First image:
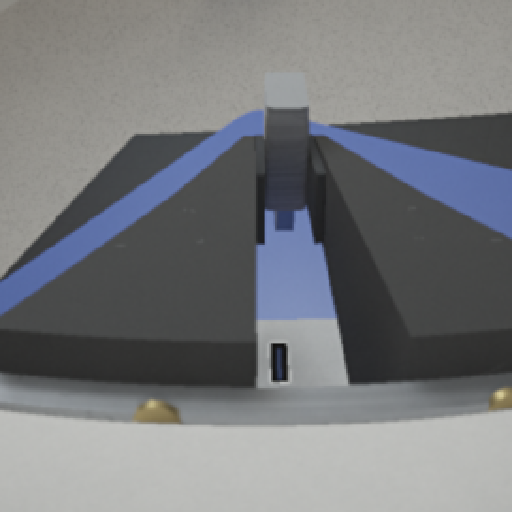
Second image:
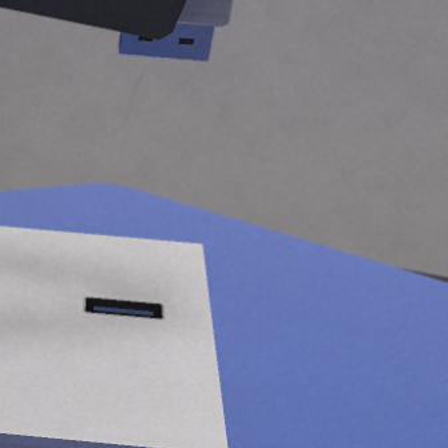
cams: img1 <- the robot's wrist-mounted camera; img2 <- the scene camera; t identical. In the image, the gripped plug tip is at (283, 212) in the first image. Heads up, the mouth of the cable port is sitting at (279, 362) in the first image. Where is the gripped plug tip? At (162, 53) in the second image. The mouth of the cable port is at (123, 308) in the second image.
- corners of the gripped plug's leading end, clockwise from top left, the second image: (118, 44), (206, 52), (208, 62), (118, 54)
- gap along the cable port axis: 61 mm
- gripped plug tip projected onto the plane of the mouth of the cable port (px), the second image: (124, 307)
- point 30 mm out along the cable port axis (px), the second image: (140, 195)

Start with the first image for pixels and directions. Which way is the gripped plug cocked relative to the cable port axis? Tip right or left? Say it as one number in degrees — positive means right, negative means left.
0

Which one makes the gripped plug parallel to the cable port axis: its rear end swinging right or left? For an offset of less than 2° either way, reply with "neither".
neither
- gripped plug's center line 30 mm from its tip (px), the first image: (285, 115)
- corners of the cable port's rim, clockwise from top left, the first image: (269, 342), (287, 342), (289, 382), (270, 382)
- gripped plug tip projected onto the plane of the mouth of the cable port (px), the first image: (278, 361)
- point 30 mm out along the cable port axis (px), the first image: (281, 296)

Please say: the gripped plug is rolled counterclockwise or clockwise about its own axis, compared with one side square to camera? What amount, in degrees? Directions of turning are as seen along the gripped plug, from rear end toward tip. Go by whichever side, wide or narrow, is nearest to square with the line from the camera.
counterclockwise, 3°
